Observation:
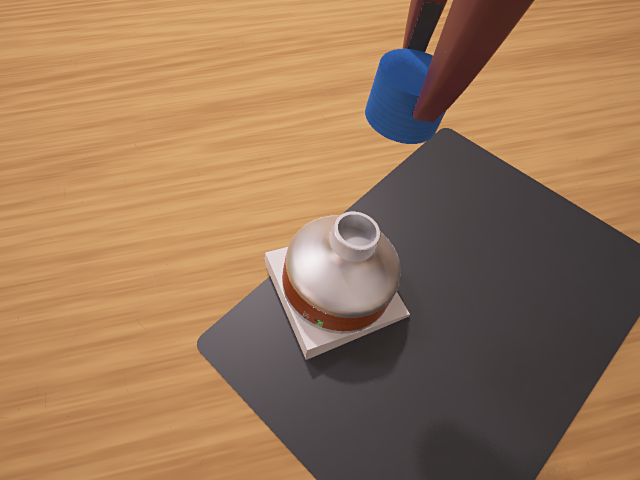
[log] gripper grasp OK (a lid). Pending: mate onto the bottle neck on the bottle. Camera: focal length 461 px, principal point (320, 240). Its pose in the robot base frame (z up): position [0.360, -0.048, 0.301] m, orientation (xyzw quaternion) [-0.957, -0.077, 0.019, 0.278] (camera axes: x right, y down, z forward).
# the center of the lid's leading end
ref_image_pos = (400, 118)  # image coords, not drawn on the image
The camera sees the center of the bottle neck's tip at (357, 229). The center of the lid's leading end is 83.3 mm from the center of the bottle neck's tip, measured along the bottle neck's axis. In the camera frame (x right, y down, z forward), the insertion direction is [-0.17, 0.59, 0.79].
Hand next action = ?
It's lined up and straight, so guide it straight on.

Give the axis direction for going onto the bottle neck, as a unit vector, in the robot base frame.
[-0.15, -0.10, -0.98]

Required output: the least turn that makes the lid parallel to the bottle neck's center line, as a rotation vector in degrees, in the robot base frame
[0, 0, 0]

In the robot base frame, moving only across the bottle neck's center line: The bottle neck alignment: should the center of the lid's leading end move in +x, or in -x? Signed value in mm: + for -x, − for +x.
+0.1

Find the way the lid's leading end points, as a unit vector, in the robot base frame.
[-0.15, -0.10, -0.98]

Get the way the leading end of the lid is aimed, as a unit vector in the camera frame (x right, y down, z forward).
[-0.17, 0.59, 0.79]

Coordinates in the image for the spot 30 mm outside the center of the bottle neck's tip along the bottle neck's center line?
(370, 196)

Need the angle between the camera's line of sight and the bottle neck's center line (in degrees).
40 degrees

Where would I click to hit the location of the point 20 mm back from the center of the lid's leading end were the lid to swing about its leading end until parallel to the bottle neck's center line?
(415, 81)

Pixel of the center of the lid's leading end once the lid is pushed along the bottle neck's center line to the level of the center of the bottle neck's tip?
(357, 229)
